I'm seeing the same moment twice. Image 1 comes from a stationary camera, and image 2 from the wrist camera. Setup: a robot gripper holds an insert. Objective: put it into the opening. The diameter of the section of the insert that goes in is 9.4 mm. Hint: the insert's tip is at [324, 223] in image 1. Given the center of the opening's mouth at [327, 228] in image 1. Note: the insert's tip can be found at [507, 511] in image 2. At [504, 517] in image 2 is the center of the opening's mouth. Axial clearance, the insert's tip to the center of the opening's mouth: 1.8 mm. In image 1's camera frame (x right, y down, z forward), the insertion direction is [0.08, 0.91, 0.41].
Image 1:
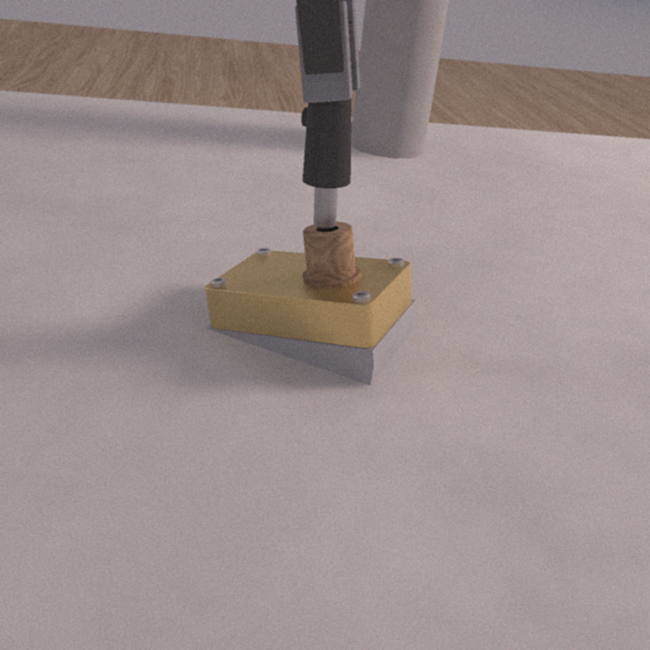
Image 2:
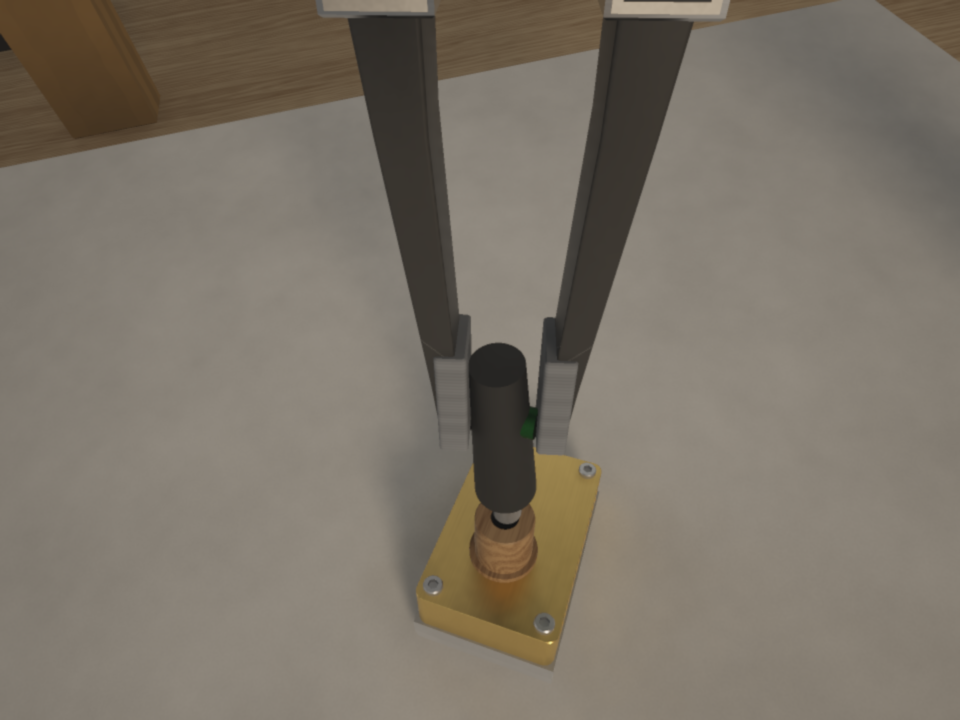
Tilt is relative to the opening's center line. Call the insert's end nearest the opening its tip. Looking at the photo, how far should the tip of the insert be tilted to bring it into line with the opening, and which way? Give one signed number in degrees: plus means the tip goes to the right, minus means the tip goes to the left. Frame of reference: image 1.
6.9°
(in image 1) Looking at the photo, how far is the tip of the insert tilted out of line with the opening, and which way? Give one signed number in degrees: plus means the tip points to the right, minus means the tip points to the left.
-6.9°
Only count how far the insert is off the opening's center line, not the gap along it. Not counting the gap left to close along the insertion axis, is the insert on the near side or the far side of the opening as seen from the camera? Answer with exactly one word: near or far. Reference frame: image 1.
far
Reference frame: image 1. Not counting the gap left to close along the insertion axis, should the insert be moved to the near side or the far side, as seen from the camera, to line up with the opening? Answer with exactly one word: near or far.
near
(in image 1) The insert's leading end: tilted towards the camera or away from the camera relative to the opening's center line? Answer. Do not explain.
Away
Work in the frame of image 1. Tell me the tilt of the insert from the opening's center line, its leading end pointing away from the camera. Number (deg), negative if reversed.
+4.6
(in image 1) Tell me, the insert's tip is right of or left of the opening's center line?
Left
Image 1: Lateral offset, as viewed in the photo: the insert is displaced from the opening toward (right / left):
Left
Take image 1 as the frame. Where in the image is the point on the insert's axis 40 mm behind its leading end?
[328, 125]
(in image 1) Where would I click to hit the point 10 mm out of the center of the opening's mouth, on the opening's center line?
[325, 204]
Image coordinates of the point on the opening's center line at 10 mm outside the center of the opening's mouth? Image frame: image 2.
[505, 499]
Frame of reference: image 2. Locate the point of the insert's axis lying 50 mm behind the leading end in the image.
[501, 428]
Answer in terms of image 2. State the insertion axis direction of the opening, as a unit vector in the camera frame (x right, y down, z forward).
[0.01, 0.72, 0.69]
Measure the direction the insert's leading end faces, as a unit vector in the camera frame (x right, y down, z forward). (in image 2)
[0.07, 0.63, 0.78]
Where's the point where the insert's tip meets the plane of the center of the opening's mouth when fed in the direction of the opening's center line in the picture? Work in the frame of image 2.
[507, 514]
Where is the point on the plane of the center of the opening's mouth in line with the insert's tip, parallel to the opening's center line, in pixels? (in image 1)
[325, 228]
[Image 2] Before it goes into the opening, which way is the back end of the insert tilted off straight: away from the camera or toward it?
The back end is tilted 7.7° toward the camera.
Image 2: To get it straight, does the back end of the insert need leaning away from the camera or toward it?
Away from the camera
